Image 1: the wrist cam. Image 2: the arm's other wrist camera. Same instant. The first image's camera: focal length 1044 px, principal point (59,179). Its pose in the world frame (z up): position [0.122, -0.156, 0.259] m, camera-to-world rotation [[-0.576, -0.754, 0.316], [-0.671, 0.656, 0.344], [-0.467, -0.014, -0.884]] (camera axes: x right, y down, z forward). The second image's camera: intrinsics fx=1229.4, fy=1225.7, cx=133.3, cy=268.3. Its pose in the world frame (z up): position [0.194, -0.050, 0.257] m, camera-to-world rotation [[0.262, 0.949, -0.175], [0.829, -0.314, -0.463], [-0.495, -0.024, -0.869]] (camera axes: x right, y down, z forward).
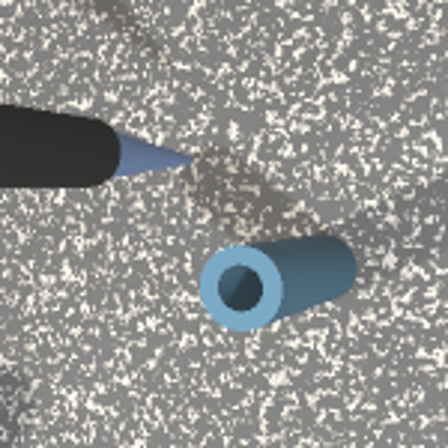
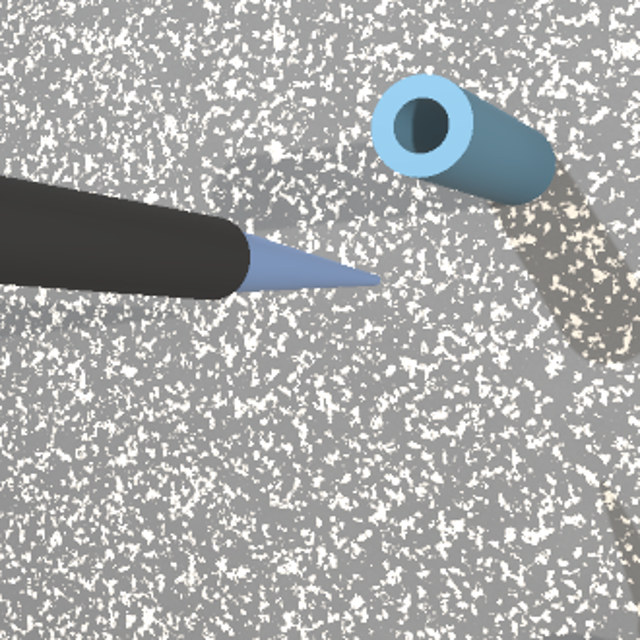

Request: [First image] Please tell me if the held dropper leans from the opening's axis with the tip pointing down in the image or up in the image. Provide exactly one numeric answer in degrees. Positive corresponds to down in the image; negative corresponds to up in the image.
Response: -1

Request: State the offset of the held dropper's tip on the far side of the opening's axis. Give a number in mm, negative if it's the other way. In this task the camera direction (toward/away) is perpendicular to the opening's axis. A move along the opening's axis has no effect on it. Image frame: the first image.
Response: 4

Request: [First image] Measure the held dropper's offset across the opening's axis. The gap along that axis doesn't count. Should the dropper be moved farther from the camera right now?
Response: No

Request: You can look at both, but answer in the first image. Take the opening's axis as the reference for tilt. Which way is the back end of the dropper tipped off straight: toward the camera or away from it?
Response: The back end is tipped toward the camera.

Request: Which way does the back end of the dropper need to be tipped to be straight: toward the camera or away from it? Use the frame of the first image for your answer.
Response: The back end needs to be tipped away from the camera.
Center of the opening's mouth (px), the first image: (240,288)
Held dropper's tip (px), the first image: (189,160)
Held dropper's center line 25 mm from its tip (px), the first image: (145,157)
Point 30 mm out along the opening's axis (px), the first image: (183,302)
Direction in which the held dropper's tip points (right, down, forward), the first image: [0.40, 0.01, 0.92]
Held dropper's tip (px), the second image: (375,280)
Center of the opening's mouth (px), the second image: (421,125)
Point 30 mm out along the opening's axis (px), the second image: (357,98)
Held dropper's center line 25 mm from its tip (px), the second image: (304,270)
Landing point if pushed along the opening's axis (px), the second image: (397,281)
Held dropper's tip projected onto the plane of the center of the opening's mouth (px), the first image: (209,162)
